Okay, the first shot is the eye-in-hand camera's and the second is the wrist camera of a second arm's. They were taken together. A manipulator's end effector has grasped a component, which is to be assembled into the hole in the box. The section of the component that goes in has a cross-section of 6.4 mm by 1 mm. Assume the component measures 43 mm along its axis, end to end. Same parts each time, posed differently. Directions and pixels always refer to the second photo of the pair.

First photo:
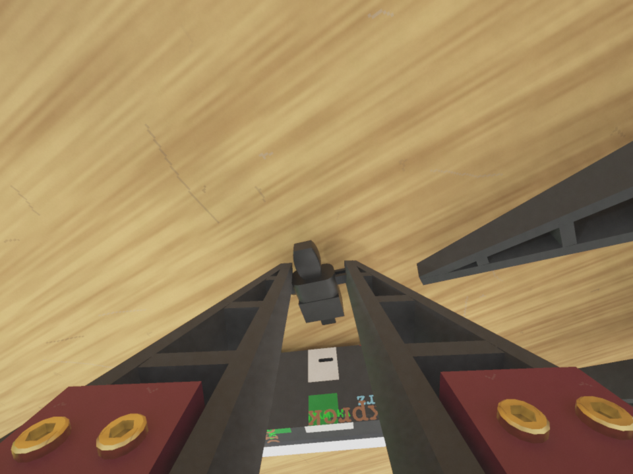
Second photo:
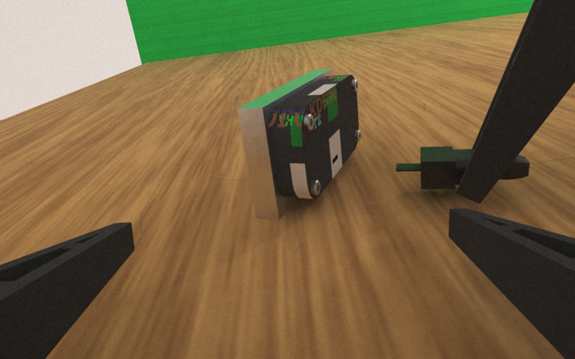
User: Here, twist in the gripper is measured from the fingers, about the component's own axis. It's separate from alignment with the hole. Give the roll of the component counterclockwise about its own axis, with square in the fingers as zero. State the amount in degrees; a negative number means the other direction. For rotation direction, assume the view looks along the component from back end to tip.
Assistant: 0.0
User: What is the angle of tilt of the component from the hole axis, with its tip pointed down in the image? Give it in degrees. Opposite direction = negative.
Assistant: 2.5
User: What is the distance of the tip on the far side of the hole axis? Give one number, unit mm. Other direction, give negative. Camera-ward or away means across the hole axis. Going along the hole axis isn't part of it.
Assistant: -3.2

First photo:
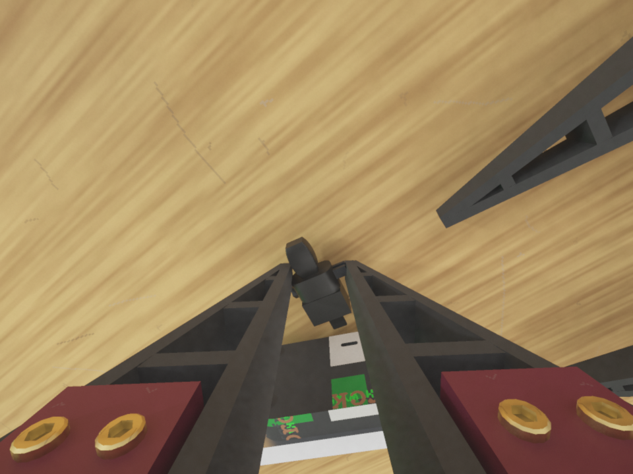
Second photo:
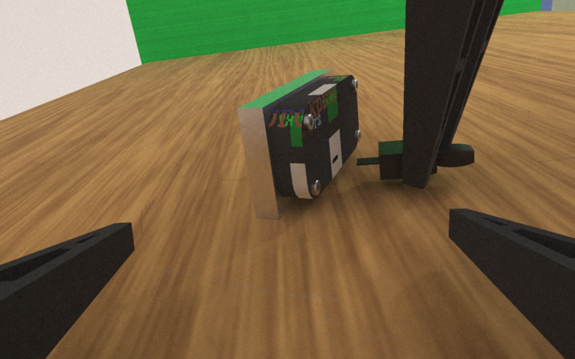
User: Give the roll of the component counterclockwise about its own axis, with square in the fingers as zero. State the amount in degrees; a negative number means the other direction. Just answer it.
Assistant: -0.7
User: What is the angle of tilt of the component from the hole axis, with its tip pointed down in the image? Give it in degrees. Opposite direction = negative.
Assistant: 5.7
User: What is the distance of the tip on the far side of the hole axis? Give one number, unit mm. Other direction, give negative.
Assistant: 2.6
